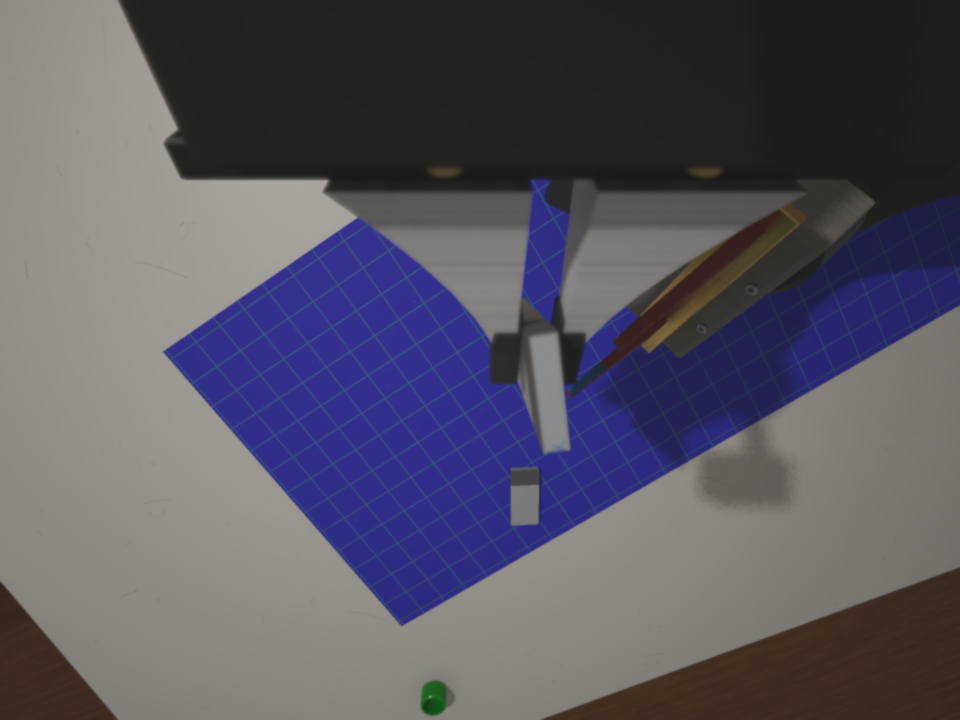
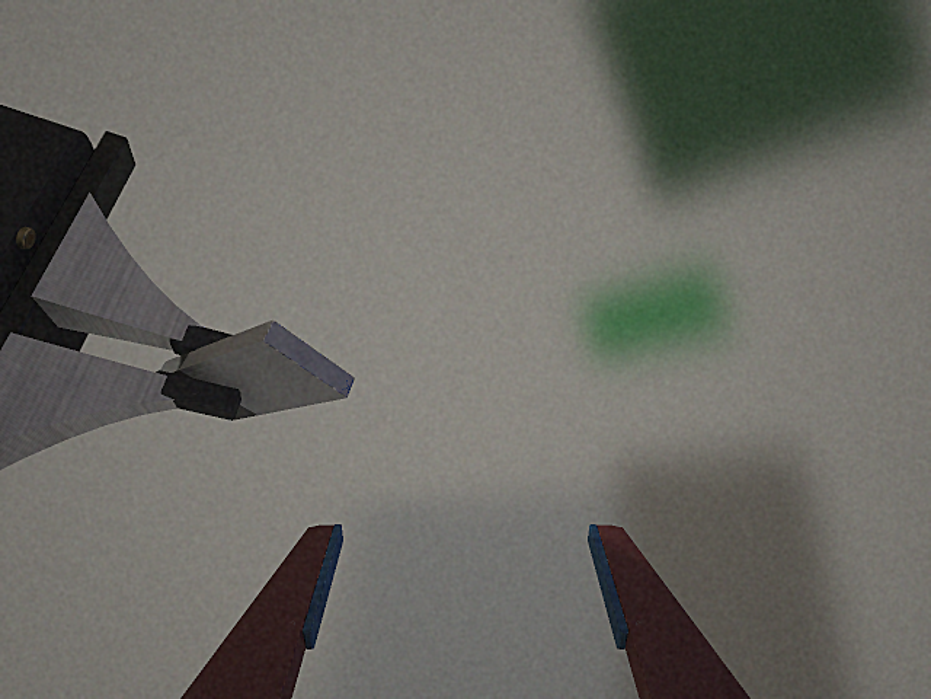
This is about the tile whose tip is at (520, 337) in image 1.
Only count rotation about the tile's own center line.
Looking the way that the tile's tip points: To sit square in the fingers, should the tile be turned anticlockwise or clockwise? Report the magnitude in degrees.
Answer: 9° clockwise
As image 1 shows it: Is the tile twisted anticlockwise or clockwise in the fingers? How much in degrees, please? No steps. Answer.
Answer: 9° anticlockwise
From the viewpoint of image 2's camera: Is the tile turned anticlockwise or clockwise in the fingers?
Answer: Clockwise
